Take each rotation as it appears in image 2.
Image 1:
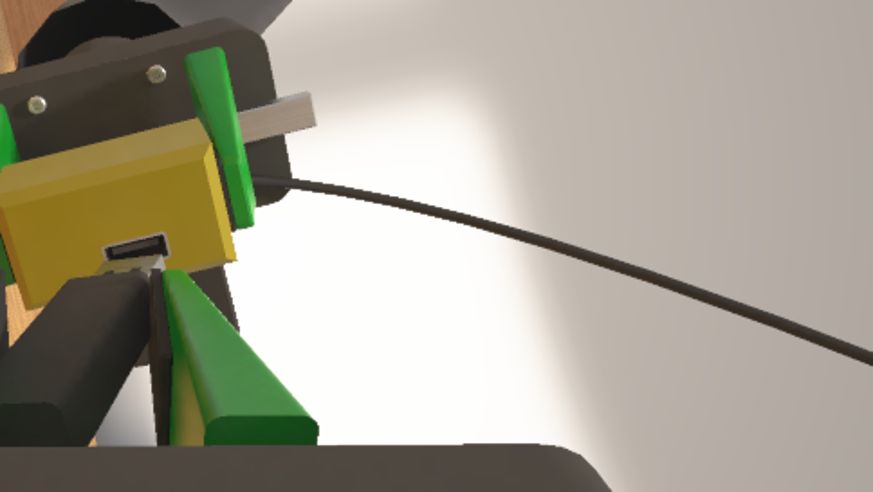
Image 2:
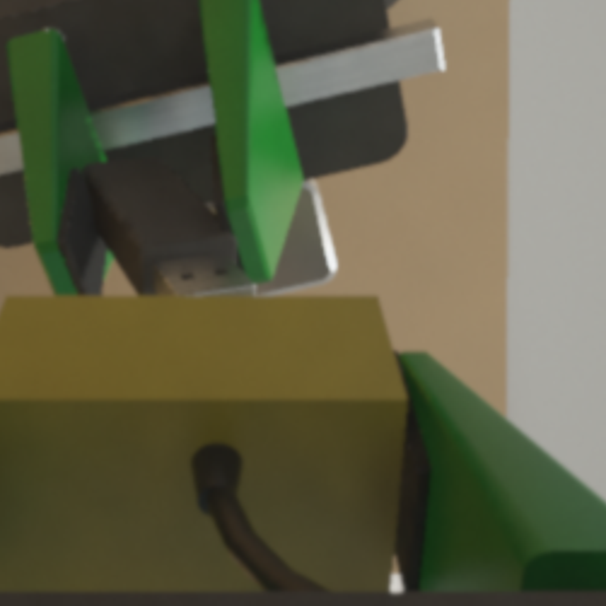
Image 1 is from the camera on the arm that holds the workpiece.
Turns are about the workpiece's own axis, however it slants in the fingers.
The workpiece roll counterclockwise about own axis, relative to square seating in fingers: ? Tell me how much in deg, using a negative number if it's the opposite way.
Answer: -17
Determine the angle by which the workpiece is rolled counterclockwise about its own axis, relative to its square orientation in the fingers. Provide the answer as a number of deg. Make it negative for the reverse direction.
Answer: -17
